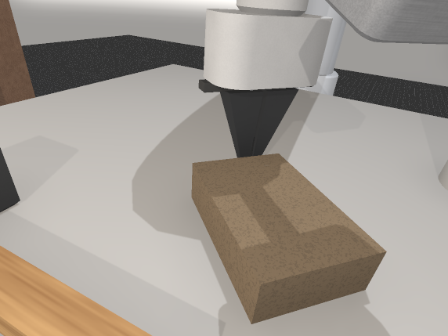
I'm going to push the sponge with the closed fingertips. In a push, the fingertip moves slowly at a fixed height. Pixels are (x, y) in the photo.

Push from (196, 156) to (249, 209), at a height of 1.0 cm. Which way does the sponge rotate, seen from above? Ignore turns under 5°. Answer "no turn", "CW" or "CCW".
no turn
